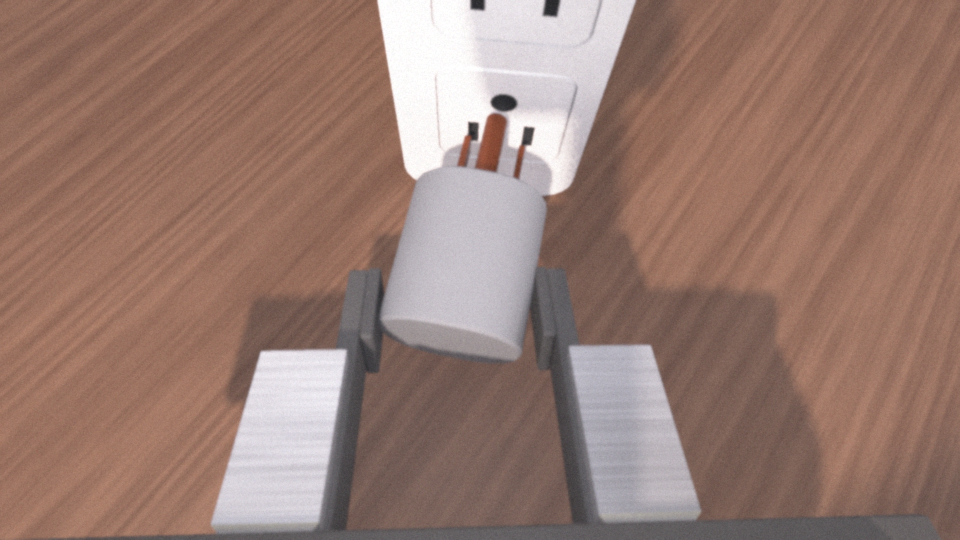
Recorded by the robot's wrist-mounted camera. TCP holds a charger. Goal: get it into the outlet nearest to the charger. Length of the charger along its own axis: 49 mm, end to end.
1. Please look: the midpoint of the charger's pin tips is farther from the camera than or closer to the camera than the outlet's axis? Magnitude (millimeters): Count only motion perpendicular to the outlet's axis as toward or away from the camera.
2 mm farther

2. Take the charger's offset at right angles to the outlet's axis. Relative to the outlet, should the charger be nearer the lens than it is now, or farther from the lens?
Nearer

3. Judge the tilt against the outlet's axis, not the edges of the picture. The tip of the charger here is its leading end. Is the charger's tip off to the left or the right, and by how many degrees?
The right, 7°

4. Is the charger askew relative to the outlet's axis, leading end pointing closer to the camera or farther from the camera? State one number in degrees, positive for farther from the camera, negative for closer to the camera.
-1

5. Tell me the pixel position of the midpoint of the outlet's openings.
(502,120)

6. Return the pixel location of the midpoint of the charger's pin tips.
(495,134)

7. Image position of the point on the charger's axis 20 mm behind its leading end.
(478,211)

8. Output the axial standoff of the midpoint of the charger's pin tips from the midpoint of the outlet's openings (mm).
3

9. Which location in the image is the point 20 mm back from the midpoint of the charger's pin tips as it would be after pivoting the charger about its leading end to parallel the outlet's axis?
(489,212)

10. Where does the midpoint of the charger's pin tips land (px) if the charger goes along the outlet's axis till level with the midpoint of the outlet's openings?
(496,125)

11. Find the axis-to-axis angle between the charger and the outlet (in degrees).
7
